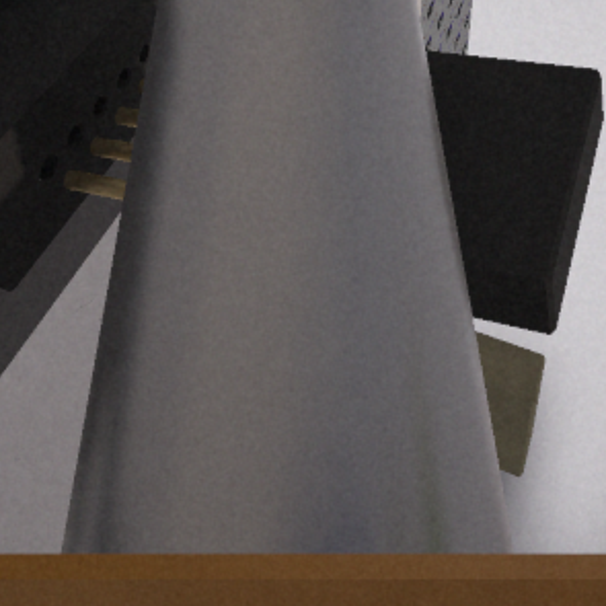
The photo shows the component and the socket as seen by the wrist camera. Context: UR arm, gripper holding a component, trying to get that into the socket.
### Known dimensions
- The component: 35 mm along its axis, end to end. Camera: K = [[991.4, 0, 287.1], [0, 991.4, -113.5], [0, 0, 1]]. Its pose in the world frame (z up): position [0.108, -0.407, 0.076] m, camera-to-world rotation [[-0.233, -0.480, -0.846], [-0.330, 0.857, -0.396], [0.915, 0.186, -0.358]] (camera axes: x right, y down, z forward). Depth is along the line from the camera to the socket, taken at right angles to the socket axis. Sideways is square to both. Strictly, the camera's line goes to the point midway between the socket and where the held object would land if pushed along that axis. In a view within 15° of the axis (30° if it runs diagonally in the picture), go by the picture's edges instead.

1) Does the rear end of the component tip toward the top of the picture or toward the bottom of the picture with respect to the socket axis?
up

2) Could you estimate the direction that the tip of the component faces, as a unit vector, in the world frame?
[-0.15, 0.10, -0.98]

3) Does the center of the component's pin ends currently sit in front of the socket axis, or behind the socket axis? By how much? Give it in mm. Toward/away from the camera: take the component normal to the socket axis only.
0.1 mm in front

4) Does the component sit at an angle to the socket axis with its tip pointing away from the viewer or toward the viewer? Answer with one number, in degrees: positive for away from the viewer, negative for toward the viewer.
8

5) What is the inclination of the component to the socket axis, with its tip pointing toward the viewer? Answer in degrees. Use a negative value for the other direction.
-8

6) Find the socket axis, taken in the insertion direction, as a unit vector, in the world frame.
[0.00, 0.00, -1.00]
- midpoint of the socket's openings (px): [100, 107]
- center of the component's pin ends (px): [120, 115]
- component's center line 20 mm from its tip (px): [356, 153]
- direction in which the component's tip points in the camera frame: [-0.90, -0.03, 0.44]
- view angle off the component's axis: 56°
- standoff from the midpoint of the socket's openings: 1.9 mm
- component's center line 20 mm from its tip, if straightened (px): [359, 190]
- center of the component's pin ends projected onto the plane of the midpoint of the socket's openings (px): [99, 109]
